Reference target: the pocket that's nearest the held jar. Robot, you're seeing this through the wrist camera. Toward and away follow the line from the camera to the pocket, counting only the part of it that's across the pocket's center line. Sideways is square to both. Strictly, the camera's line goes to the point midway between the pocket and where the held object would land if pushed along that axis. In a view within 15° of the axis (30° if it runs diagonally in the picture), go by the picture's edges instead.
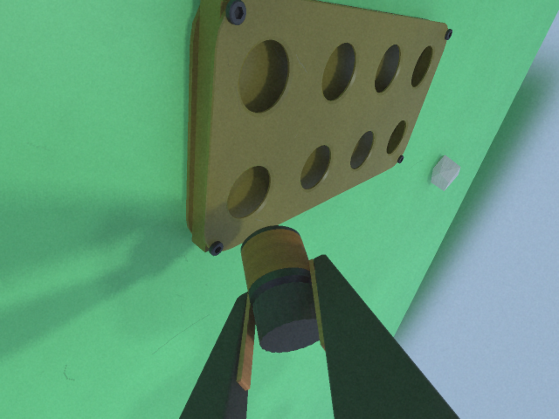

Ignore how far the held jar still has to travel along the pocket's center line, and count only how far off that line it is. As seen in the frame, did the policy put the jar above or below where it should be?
Below
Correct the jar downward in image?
No
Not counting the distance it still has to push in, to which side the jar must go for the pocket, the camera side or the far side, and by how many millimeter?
To the far side, 1.3 mm.
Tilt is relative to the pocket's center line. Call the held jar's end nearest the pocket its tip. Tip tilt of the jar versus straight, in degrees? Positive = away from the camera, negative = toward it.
+18°
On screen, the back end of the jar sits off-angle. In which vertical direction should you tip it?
Up
